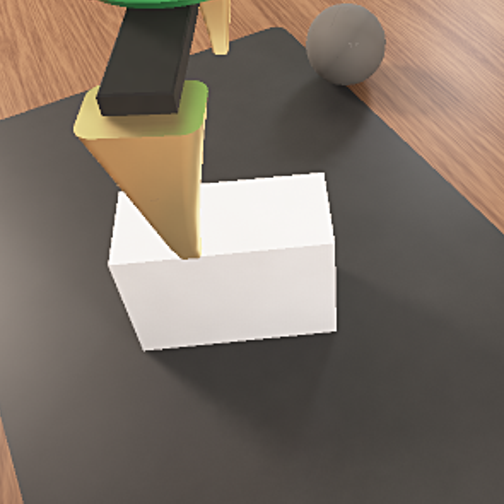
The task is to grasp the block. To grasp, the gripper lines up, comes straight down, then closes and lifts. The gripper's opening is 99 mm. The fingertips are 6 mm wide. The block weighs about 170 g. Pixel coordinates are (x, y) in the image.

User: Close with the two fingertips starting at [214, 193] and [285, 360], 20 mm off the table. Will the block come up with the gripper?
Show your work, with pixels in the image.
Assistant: Way in: clear.
The fingers overlap it by 38 mm from their tips.
Width at the pads: 42 mm
Once gripped, the pads press on it about 15° from head-on.
Weight: about 170 g
Center of mass: [231, 263], 6 mm horizontally from the middle of where it's gripped
The pads can hold that.
Answer: Yes
